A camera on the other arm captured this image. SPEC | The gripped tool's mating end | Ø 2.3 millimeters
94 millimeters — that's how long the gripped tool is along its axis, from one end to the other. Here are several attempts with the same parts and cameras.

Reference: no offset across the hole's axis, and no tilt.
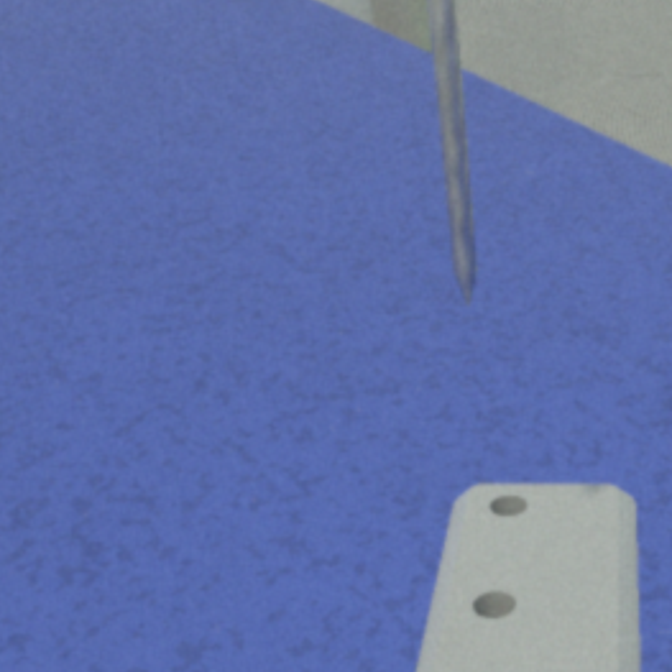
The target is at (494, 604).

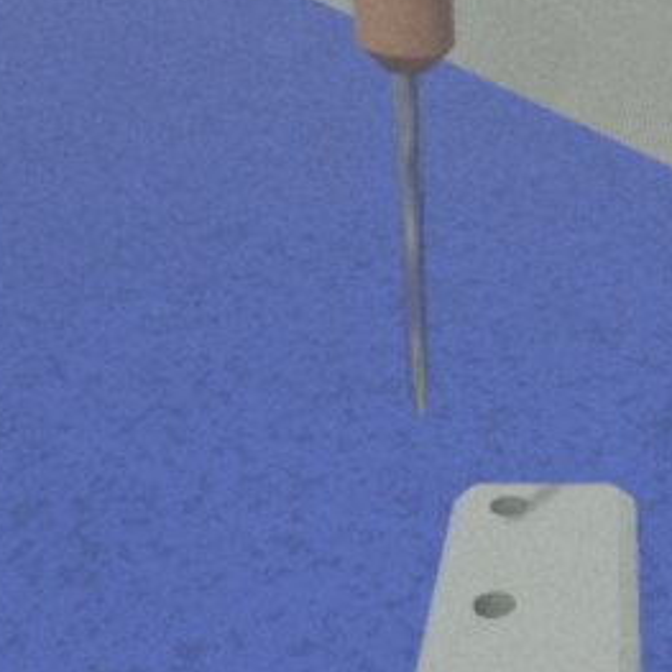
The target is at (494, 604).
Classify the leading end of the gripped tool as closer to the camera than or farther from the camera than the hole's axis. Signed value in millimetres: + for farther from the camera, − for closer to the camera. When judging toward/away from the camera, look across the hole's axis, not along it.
3

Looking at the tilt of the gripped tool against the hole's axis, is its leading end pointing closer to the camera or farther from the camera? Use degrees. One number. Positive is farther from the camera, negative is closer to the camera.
5.5

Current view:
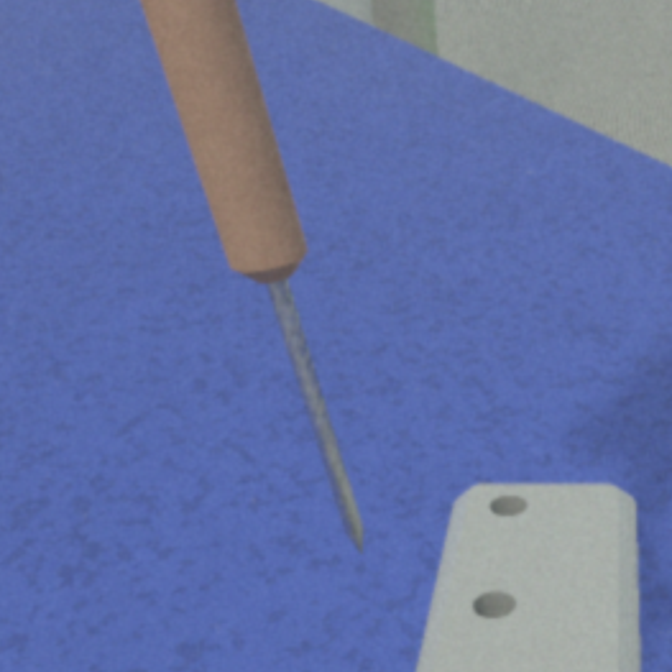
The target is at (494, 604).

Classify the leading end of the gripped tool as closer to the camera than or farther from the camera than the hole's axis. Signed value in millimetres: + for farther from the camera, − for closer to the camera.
11

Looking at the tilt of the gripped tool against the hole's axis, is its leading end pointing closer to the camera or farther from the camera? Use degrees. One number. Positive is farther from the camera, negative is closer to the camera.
-2.8

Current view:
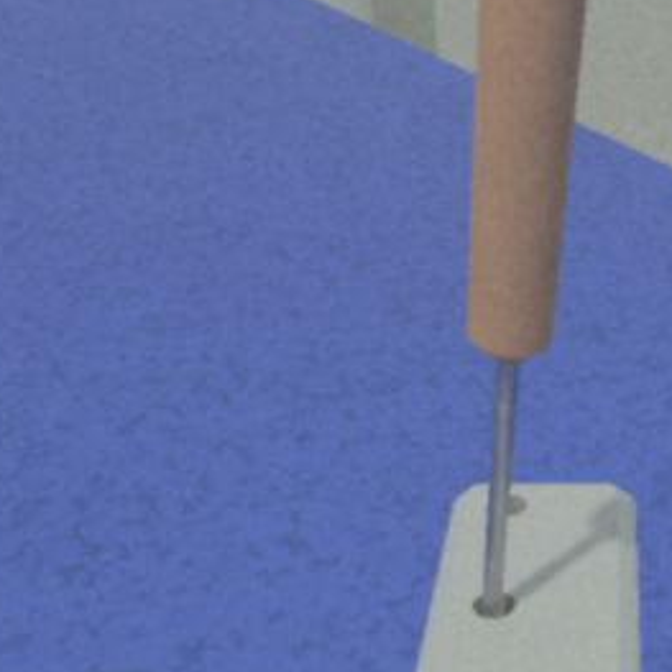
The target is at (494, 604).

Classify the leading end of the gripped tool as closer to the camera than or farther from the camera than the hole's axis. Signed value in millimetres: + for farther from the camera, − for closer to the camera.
-2

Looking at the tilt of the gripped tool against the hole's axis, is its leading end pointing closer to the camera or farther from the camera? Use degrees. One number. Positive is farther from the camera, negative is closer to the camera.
7.5

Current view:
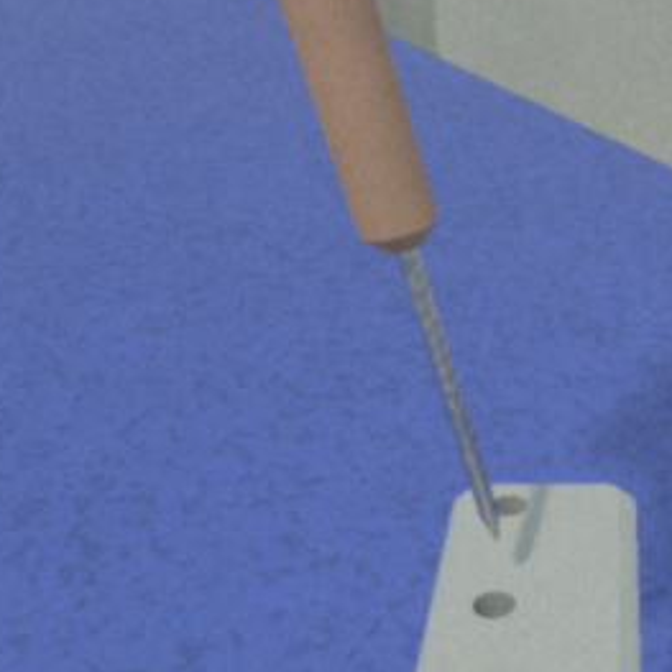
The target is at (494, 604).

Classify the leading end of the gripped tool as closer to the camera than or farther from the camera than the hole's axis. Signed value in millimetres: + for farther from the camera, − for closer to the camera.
4

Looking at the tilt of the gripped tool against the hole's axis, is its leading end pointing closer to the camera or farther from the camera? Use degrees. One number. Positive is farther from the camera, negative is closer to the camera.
-4.1

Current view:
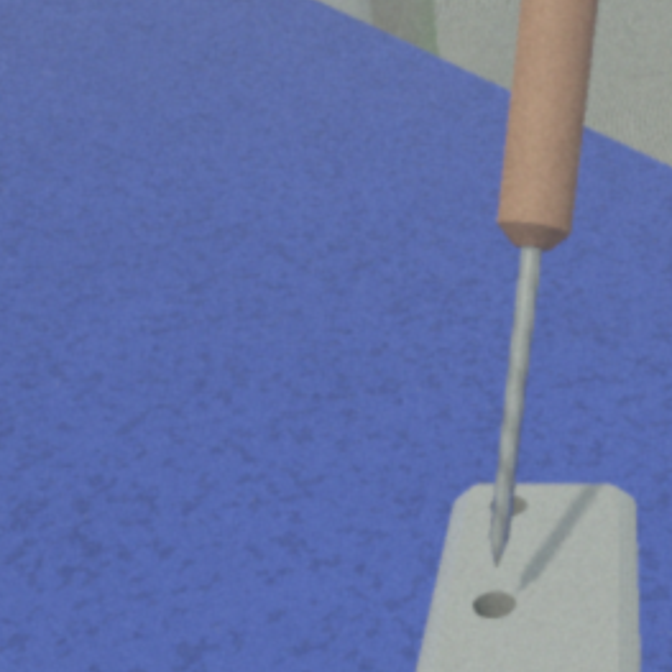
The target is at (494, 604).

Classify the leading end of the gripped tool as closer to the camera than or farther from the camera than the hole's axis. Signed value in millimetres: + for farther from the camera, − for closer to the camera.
-2

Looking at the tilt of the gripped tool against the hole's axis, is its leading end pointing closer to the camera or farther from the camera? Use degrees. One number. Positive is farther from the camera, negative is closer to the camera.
-26.7

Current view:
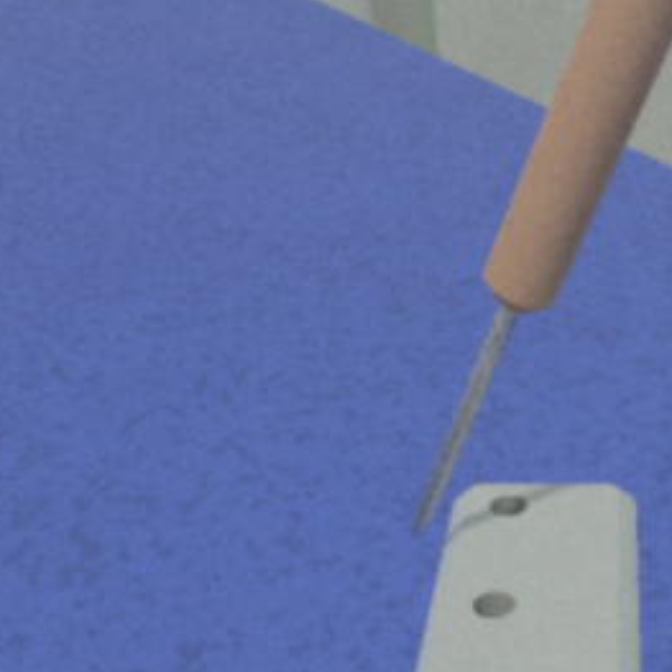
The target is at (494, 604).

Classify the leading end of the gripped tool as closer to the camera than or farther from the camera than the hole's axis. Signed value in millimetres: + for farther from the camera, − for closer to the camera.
14

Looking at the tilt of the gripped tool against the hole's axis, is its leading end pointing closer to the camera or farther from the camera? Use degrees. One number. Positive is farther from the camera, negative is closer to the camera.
9.0

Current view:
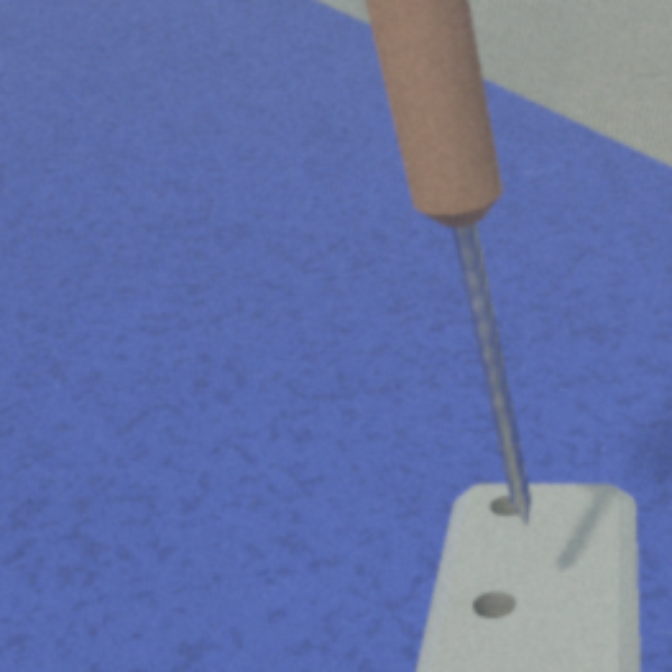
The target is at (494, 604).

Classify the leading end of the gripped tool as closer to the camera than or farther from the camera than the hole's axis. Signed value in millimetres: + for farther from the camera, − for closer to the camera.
-1

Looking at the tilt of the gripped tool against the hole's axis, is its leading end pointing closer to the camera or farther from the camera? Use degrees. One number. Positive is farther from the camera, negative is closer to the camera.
3.0
